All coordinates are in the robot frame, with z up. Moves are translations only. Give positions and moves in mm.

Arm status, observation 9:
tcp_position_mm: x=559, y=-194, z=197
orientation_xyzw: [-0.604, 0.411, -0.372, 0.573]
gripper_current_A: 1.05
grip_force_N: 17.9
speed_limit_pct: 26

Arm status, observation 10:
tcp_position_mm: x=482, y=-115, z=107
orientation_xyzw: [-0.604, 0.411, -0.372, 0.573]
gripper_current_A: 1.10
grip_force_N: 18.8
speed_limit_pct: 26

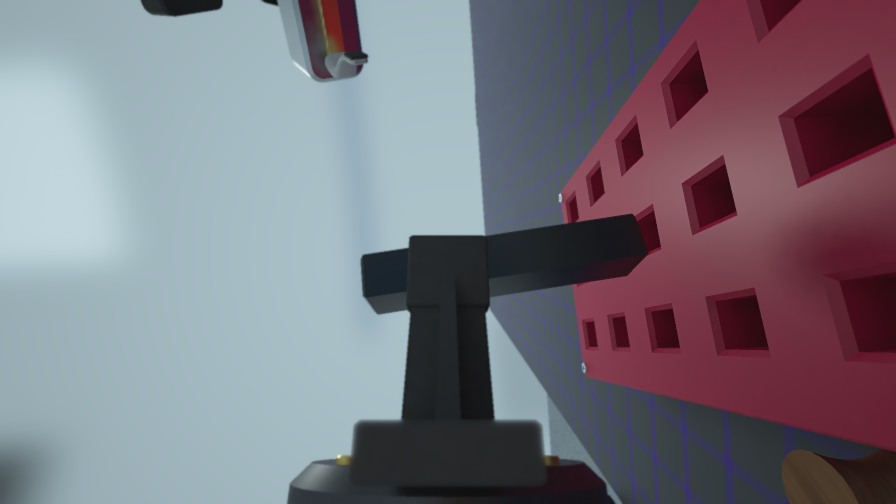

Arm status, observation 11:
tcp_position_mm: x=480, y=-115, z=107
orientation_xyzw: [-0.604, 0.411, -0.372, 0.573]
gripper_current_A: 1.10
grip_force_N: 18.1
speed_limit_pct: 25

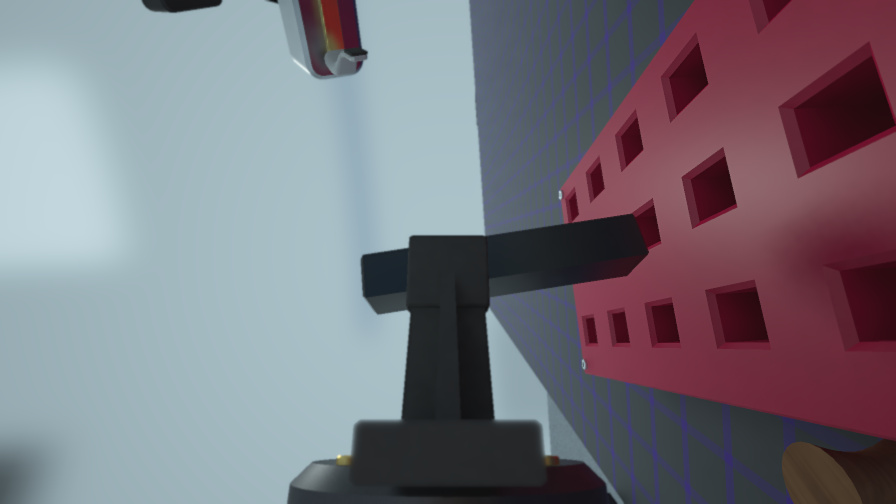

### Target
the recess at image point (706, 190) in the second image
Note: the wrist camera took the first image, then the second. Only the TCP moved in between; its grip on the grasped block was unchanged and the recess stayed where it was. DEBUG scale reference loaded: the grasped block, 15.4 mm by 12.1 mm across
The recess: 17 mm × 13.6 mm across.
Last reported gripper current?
1.10 A
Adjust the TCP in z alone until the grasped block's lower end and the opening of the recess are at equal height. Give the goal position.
x=480, y=-115, z=83
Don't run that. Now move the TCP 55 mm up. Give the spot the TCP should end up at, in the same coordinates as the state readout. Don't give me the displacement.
x=480, y=-115, z=162
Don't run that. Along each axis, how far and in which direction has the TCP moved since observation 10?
x=-2, y=0, z=0
